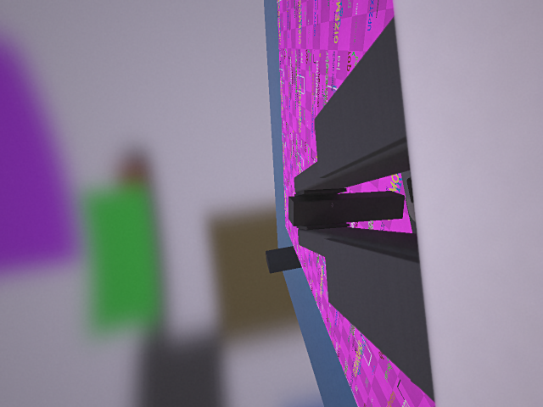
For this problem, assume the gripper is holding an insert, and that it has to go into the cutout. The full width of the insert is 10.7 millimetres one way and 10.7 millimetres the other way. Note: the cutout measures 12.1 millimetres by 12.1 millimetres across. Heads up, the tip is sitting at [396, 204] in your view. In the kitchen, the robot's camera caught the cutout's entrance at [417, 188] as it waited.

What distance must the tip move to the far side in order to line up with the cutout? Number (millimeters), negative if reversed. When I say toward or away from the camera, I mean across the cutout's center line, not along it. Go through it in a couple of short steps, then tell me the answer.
Tip at [396, 204], cutout at [417, 188]
Gap along the axis ≈ 10.1 mm
Pushed straight in, it lands at [416, 203]
Its miss has a component of 1.6 px to the far side
Scale that way ≈ 1.49 px/mm
Offset = 1.6 / 1.49 = 1.1 mm
Answer: -1.1
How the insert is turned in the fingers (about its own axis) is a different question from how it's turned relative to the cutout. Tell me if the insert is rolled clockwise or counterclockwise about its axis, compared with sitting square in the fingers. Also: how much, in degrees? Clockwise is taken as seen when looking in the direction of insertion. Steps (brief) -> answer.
Across its tip, its midline runs from [395, 215] to [397, 192]
Square in the fingers, that would run from [397, 216] to [395, 192]
So it's rolled about 18° clockwise
Answer: Clockwise, 18°
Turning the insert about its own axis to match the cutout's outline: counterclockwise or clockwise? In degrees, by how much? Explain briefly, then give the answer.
Across its tip, its midline runs from [395, 215] to [397, 192]
Matched to the cutout, that would run from [398, 215] to [394, 192]
So it's rolled about 26° clockwise
Answer: Counterclockwise, 26°
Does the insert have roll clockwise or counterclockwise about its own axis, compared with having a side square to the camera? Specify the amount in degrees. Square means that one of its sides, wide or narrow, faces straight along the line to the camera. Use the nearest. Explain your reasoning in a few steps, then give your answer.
Across its tip, its midline runs from [395, 215] to [397, 192]
Square to the camera, that would run from [397, 216] to [395, 192]
So it's rolled about 17° clockwise
Answer: Clockwise, 17°
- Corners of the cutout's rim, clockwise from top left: [406, 179], [423, 171], [429, 198], [411, 203]
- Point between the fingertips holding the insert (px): [314, 209]
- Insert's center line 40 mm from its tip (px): [311, 209]
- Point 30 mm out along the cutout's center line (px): [354, 191]
